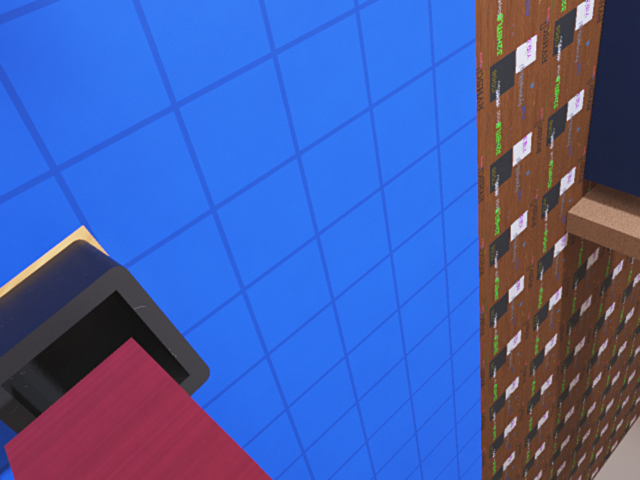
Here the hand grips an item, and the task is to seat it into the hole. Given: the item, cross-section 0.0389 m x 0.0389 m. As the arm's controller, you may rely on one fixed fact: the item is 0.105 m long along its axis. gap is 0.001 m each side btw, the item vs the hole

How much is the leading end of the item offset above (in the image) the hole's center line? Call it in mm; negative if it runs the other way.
-4.1
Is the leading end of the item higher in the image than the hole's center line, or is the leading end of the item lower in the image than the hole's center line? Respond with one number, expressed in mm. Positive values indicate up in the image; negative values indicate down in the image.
-4.1
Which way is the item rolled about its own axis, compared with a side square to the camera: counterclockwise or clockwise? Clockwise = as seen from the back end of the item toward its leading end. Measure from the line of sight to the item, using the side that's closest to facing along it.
counterclockwise
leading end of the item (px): (116, 434)
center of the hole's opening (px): (103, 379)
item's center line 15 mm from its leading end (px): (134, 460)
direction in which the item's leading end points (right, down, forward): [-0.56, -0.18, 0.80]
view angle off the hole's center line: 27.3 deg
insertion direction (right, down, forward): [-0.57, -0.18, 0.80]
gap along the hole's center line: 27.6 mm
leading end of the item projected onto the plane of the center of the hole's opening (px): (90, 395)
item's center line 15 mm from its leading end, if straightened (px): (134, 460)
